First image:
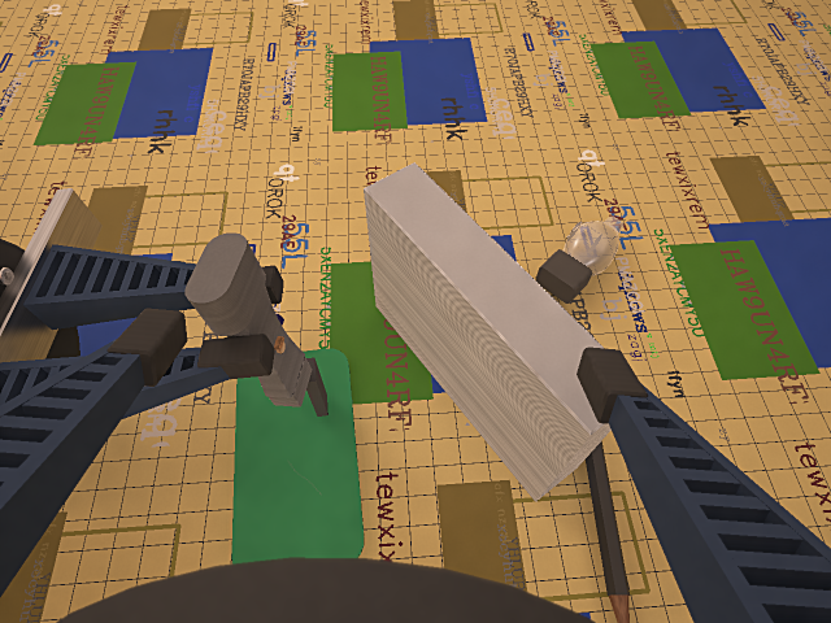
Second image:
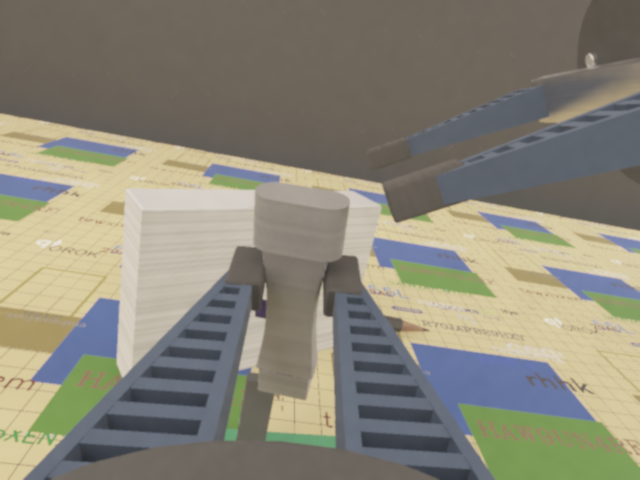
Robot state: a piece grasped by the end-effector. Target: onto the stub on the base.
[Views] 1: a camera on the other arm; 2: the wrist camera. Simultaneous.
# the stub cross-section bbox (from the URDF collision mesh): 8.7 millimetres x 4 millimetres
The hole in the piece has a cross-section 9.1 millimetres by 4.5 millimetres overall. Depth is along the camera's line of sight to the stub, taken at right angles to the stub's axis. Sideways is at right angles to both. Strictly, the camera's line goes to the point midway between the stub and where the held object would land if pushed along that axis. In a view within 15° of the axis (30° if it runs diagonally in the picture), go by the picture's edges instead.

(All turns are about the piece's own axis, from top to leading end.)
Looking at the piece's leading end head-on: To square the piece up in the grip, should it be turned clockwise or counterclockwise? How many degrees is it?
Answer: 11 degrees clockwise

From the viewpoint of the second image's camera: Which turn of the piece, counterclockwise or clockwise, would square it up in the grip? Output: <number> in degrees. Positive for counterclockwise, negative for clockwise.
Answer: +11

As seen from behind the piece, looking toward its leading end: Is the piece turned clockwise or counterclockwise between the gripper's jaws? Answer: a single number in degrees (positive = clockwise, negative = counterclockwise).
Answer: +11
